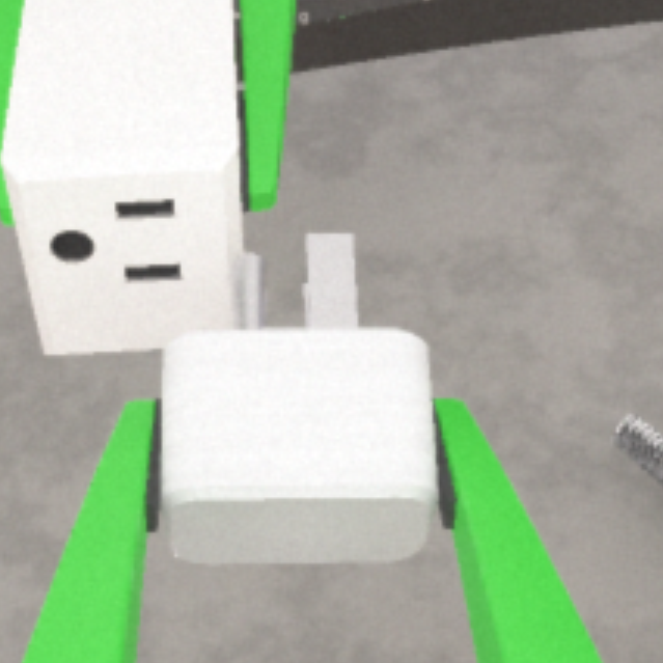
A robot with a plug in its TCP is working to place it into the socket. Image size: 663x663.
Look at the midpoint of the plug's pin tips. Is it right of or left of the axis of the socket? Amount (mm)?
25 mm right

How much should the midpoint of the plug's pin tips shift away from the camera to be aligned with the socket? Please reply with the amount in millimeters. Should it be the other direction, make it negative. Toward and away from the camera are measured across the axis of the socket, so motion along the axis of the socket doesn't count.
-1

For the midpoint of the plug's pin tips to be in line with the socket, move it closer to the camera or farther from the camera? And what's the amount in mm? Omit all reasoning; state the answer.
1 mm closer

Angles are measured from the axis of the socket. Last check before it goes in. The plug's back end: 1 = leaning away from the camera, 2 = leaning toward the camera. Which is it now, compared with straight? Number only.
1

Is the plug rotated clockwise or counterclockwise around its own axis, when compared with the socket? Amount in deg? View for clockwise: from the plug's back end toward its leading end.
1° clockwise

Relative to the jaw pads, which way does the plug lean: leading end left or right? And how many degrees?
0°
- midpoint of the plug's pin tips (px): [290, 259]
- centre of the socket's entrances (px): [113, 244]
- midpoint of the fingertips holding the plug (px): [294, 410]
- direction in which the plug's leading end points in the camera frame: [-0.02, -0.92, 0.39]
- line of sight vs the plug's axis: 57°
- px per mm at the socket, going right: 7.0
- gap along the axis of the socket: 3 mm
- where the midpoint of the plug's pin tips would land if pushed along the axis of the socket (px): [289, 244]
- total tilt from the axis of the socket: 12°
